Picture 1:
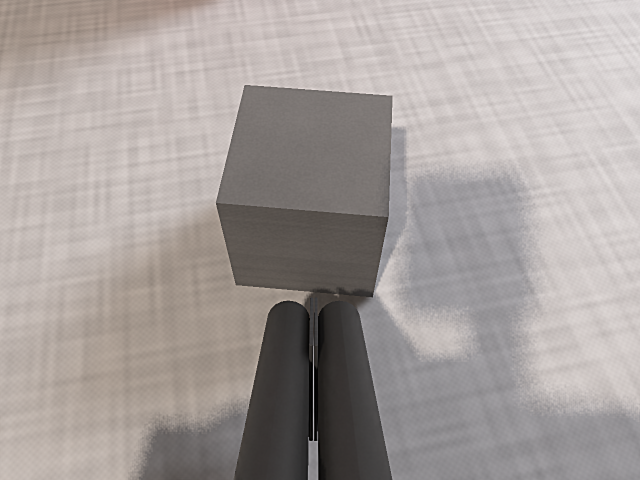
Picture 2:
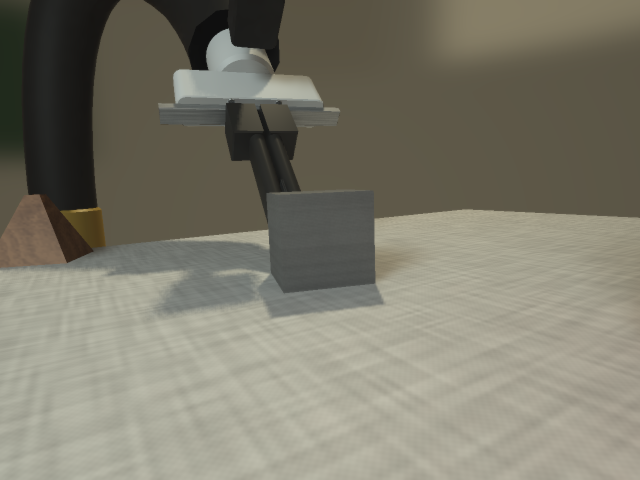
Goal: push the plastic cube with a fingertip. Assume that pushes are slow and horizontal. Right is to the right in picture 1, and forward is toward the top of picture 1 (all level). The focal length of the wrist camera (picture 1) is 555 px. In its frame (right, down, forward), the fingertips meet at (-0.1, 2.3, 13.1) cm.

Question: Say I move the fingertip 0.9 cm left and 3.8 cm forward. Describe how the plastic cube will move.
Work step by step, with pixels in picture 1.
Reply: The push goes from (313, 338) to (280, 207).
In picture 1, it goes mostly up.
The center of mass is at (310, 194). Projected to the push's height, it's at (310, 188).
The push's line passes left of the center of mass.
Pushing up, left of the center of mass, turns it clockwise.
Answer: It slides, and turns clockwise by about 15° (seen from above).

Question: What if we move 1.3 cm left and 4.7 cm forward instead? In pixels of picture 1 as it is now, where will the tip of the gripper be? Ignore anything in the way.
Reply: (269, 183)

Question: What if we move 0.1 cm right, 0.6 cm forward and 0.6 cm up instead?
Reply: (317, 304)
